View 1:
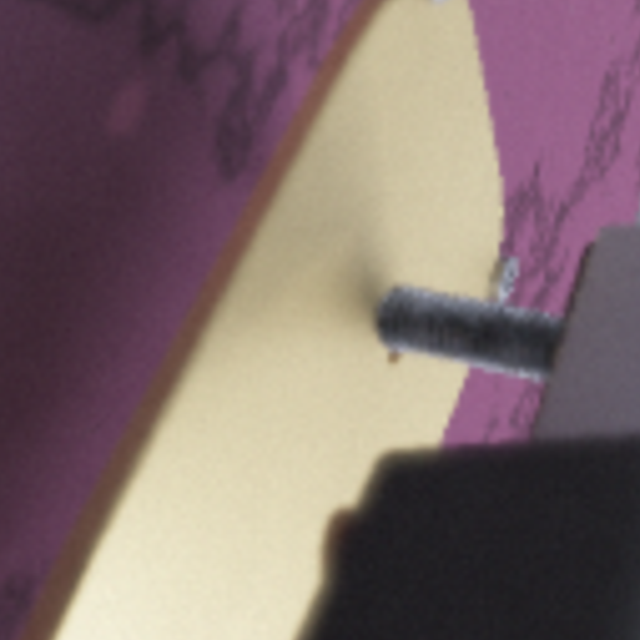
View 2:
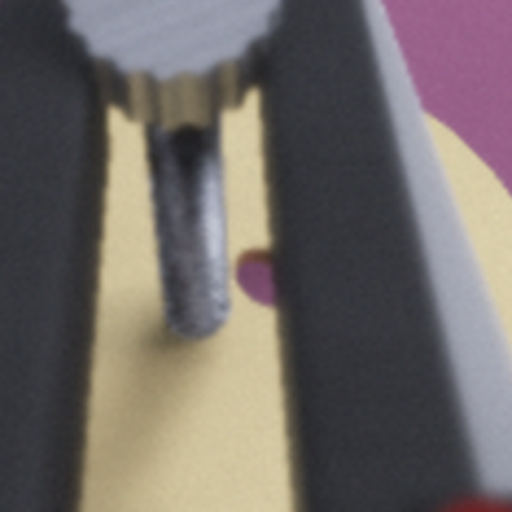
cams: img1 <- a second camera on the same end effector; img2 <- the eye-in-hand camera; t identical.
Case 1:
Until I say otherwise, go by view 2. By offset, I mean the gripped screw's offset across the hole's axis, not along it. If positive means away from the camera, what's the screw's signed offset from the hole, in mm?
-7 mm
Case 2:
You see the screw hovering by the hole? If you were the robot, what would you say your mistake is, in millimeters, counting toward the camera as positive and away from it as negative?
+7 mm
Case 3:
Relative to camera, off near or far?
Near
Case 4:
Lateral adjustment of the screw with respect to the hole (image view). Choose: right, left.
Right
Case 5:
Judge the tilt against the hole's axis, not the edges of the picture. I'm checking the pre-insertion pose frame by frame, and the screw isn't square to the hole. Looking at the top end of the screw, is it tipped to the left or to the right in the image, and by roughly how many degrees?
To the left, about 11°
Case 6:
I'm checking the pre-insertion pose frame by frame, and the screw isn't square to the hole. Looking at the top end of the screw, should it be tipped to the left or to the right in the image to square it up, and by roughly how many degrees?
To the right, about 11°
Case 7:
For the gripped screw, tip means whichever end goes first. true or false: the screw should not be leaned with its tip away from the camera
true
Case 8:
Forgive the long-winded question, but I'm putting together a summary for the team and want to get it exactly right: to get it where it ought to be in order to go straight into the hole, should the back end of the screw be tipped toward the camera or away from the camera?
Away
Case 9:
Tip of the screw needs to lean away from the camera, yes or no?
No
